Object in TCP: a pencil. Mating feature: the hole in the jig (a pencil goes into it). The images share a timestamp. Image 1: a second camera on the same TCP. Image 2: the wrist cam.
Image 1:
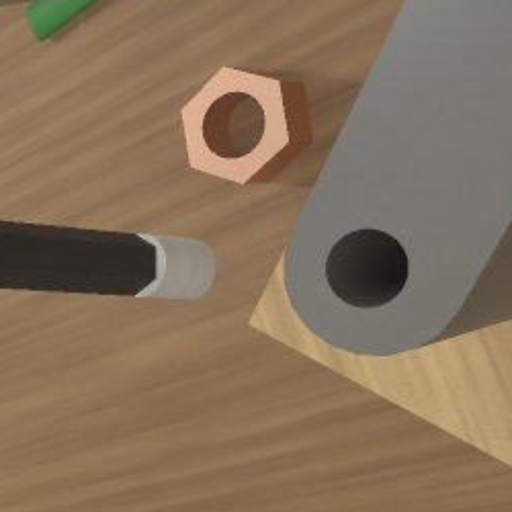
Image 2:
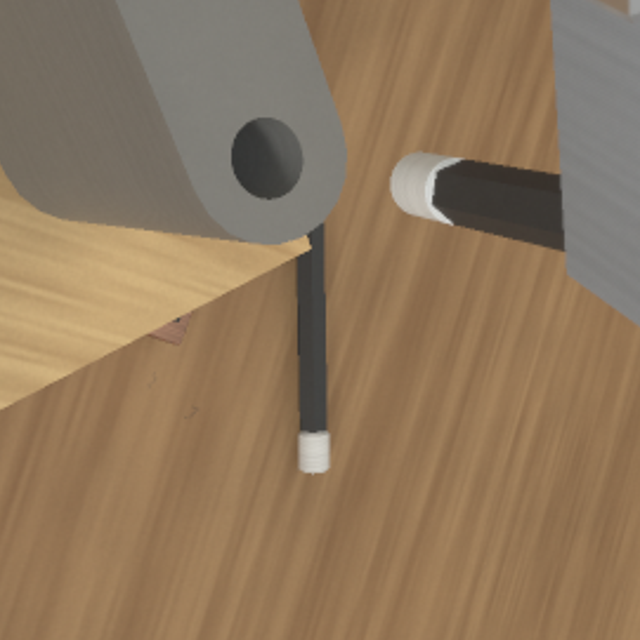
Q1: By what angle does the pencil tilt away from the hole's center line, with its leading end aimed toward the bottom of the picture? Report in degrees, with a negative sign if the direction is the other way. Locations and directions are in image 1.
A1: 8.8

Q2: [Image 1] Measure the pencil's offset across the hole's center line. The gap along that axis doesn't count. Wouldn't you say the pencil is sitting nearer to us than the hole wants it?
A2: No

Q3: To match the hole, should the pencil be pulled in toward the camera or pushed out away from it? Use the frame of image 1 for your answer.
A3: Pulled in

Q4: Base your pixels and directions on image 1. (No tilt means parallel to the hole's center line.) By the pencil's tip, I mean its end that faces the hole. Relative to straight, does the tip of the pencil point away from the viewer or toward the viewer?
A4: toward

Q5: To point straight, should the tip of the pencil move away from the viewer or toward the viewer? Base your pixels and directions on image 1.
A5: away
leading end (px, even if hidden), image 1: (195, 269)
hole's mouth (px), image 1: (366, 268)
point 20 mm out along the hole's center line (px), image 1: (303, 279)
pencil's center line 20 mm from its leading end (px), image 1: (78, 260)
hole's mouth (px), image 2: (267, 158)
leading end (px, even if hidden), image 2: (416, 183)
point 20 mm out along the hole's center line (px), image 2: (355, 163)
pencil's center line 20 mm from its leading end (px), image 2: (500, 200)
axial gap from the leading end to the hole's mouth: 38.9 mm
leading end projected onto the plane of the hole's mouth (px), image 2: (234, 171)
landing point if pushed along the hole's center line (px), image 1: (331, 249)

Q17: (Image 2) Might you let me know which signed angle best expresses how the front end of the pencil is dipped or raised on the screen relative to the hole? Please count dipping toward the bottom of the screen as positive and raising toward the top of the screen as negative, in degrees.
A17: -3.4°

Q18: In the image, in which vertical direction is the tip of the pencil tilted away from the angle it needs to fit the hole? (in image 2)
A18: Up

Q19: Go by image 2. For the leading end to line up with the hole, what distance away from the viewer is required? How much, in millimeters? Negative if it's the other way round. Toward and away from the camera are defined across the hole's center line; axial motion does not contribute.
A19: 5.2

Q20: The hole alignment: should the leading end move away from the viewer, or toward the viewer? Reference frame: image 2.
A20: away
